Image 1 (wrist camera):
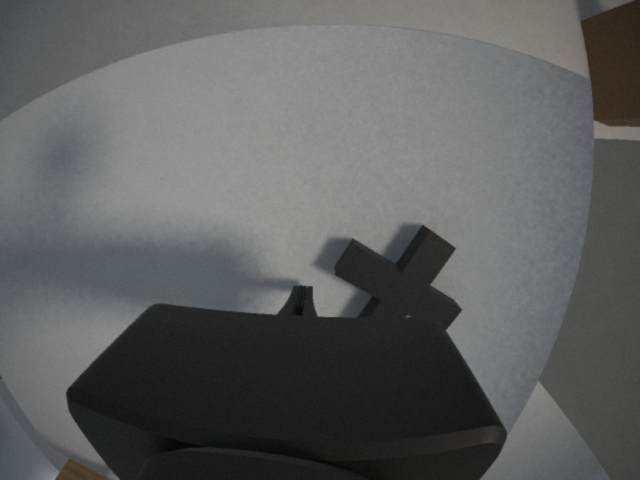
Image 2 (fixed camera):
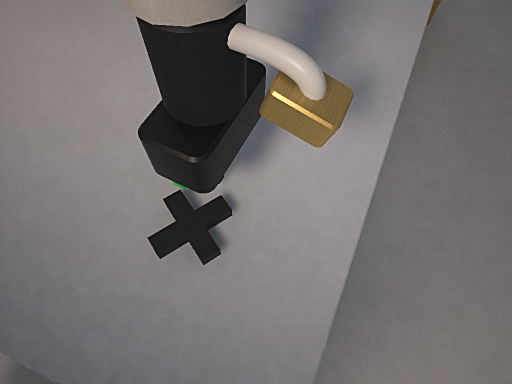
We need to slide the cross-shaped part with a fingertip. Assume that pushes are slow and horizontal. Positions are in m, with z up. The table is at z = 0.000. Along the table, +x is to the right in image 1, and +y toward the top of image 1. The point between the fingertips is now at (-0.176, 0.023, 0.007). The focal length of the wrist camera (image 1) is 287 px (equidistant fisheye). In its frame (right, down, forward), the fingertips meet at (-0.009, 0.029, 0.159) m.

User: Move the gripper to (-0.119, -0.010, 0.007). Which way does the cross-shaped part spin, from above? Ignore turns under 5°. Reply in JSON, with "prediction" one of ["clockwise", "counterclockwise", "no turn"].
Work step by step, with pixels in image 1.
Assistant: The push goes from (303, 291) to (395, 337).
In image 1, it goes mostly right.
The center of mass is at (401, 289).
The push's line passes below the center of mass.
Pushing right, below the center of mass, turns it counterclockwise.
Answer: {"prediction": "counterclockwise"}

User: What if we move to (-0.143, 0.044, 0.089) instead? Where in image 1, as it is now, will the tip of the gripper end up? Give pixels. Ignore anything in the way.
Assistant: (397, 350)
